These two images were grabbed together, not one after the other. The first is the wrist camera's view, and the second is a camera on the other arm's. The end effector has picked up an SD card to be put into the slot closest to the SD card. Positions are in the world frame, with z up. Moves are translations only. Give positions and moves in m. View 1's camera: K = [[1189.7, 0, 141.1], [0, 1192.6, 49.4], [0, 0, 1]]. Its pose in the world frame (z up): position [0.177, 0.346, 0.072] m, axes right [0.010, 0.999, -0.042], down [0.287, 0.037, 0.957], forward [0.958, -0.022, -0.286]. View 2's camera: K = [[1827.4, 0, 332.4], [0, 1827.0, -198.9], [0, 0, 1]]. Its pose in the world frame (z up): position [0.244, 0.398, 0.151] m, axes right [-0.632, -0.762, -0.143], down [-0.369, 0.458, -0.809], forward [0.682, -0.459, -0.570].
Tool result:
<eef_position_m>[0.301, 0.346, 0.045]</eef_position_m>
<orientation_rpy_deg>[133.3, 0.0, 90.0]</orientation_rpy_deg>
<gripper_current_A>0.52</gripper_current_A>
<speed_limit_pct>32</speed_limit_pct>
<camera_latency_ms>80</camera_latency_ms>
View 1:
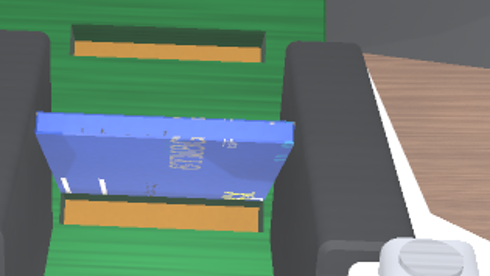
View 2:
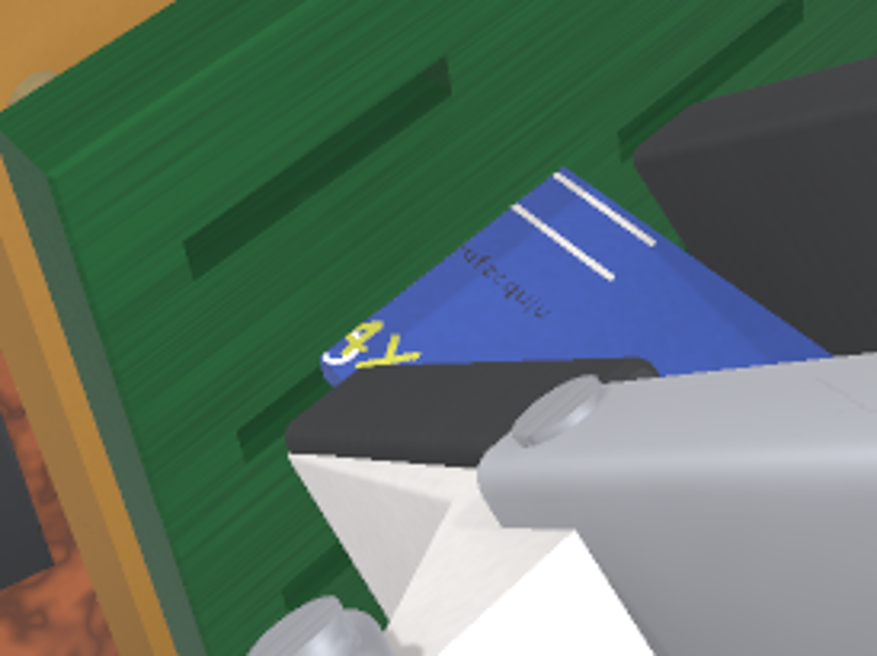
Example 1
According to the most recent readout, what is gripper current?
0.52 A
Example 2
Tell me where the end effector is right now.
[0.301, 0.346, 0.045]
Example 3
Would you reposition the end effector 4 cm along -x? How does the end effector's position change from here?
[-0.040, 0.000, 0.000]
